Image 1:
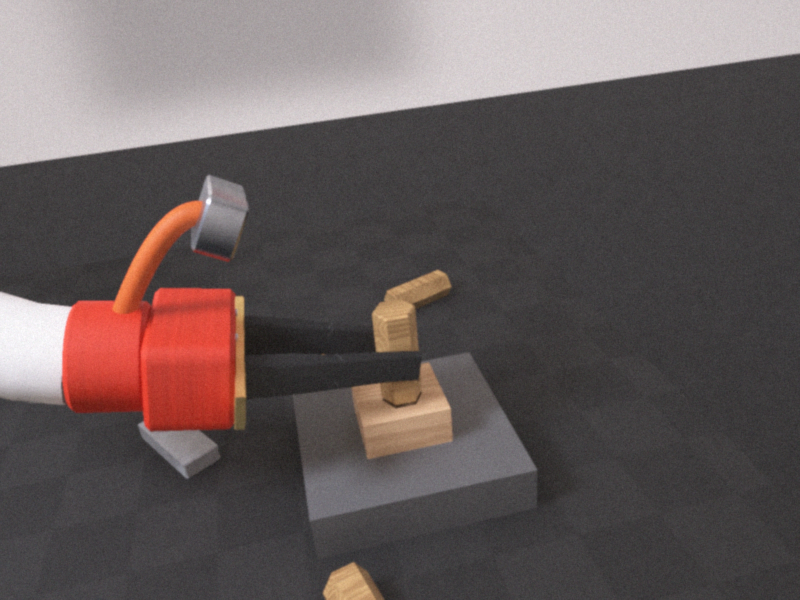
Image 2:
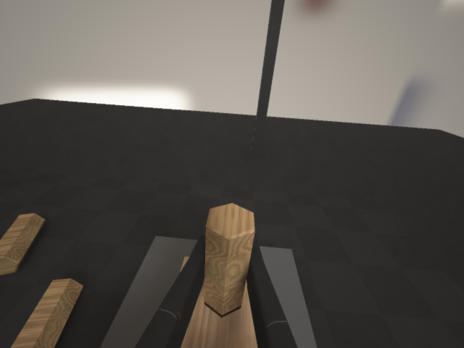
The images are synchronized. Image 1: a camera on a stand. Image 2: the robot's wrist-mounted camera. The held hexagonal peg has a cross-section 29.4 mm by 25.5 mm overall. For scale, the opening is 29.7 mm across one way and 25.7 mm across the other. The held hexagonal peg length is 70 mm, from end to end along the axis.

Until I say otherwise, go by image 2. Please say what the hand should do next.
It's lined up and straight, so guide it straight in.
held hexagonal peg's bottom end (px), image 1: (401, 393)
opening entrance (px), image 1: (402, 396)
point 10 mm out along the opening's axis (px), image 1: (401, 384)
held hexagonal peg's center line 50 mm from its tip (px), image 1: (395, 334)
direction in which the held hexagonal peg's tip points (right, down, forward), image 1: [0.08, 0.87, 0.48]
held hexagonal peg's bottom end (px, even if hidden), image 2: (223, 293)
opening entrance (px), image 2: (223, 295)
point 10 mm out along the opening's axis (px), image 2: (224, 286)
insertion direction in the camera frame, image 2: [-0.06, 0.87, 0.49]
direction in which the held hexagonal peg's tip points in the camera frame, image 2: [-0.07, 0.87, 0.48]
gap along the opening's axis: 2.2 mm
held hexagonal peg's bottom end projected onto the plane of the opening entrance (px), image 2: (223, 295)
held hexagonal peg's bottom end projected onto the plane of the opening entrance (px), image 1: (402, 396)
